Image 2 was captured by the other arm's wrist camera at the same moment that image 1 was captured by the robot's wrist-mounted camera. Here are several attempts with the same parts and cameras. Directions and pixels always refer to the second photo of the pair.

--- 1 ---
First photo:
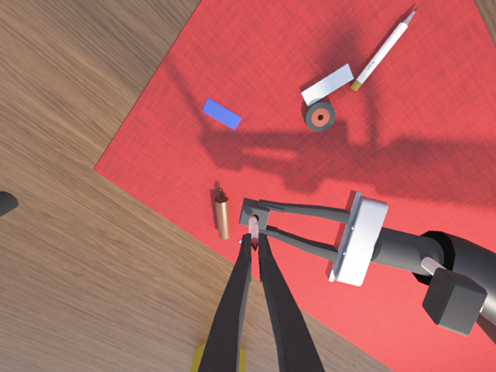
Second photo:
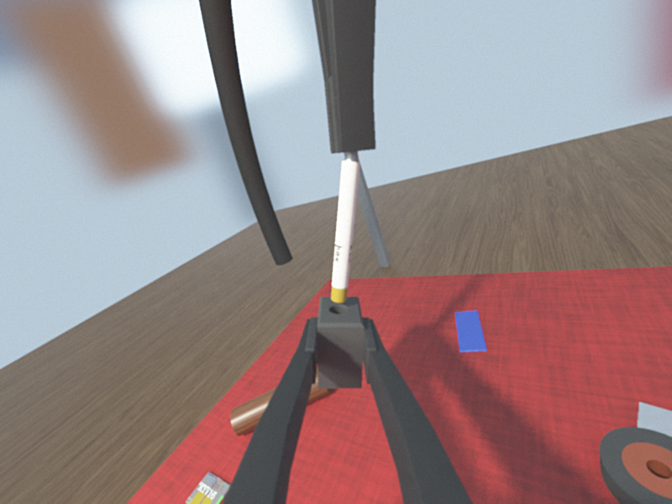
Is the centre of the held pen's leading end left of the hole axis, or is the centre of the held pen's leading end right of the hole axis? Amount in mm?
0.2 mm right
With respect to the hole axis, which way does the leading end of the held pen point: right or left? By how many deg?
4° left
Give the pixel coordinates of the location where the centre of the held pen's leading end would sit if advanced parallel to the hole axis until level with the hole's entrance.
(338, 307)

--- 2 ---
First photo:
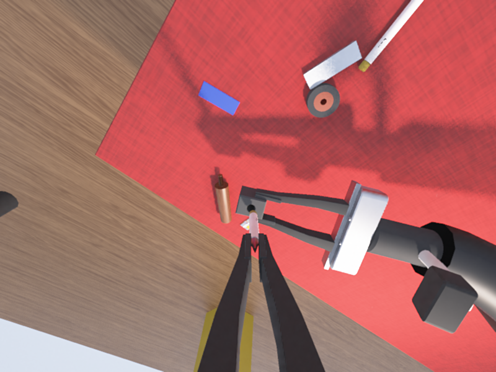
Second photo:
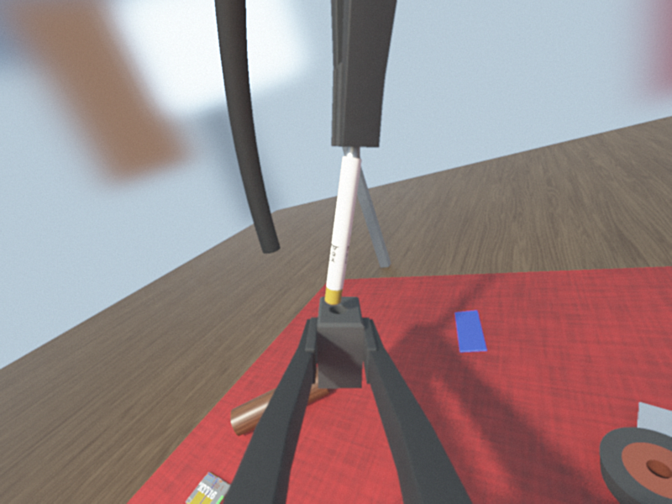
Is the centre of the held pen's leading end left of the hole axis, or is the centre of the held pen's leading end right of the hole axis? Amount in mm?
3.3 mm left
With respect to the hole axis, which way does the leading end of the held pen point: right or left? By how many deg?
7° left
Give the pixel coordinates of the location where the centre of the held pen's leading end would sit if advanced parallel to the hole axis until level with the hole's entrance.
(332, 312)

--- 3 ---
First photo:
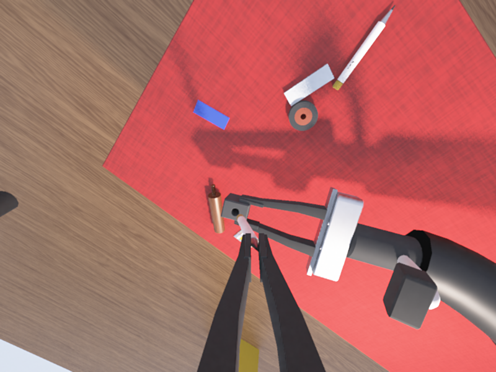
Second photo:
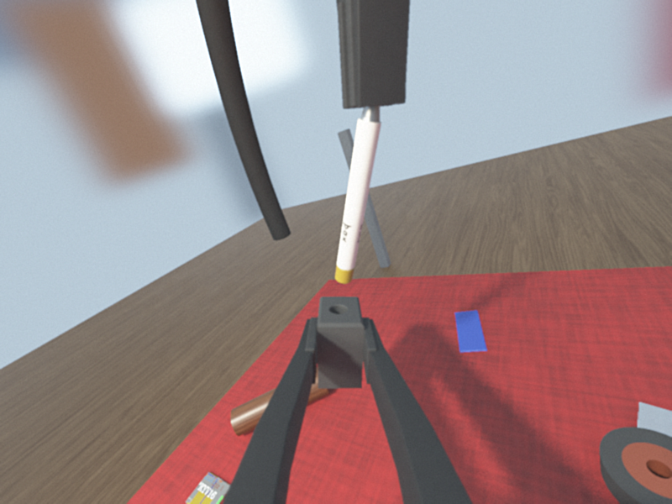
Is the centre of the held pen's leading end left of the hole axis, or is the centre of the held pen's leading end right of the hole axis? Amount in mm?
2.8 mm right
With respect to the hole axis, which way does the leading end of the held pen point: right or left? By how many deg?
7° left
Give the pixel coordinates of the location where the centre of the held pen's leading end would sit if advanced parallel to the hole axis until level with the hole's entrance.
(343, 317)

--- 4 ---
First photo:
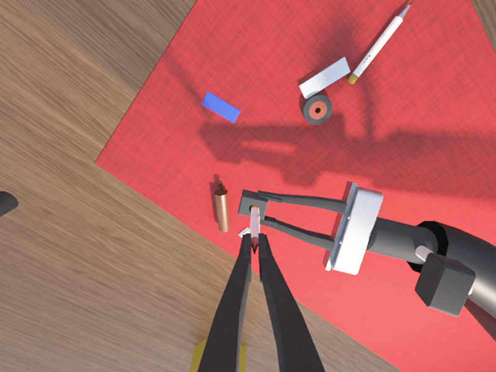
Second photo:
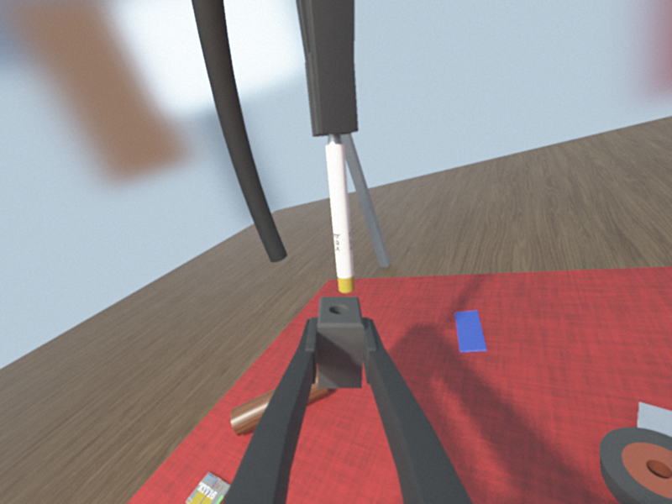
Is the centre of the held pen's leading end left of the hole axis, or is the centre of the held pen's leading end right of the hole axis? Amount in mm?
5.1 mm right
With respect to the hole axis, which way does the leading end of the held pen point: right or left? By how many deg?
5° right
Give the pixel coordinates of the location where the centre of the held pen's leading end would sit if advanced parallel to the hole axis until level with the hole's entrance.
(346, 310)

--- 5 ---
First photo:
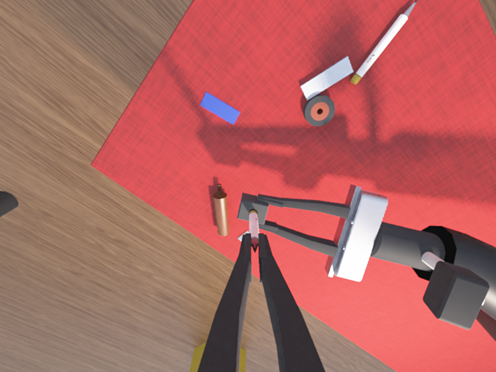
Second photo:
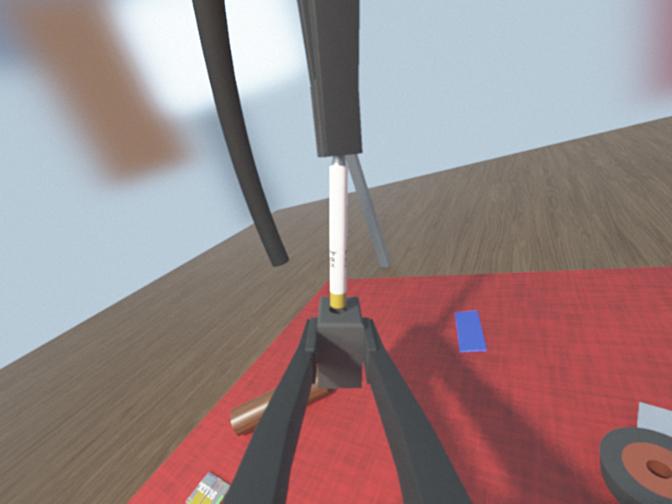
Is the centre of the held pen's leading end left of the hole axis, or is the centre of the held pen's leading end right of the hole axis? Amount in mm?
0.0 mm
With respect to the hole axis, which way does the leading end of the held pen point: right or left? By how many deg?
0°
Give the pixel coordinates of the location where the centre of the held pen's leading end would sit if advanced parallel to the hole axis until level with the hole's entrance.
(338, 309)

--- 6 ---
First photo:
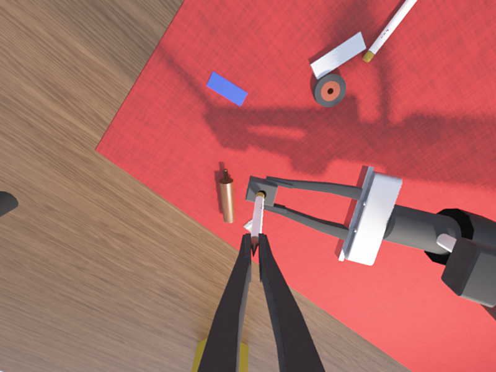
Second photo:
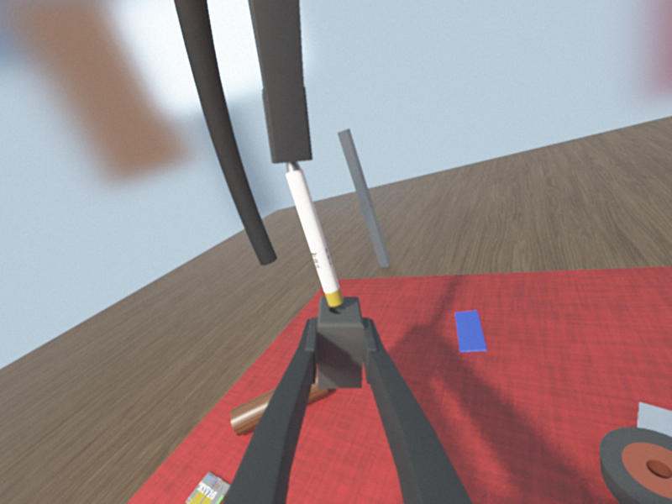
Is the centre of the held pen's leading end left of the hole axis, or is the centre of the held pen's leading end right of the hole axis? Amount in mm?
1.0 mm left
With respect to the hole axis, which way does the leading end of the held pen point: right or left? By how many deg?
16° right
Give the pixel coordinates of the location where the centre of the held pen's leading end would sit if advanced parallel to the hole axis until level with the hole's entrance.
(336, 307)
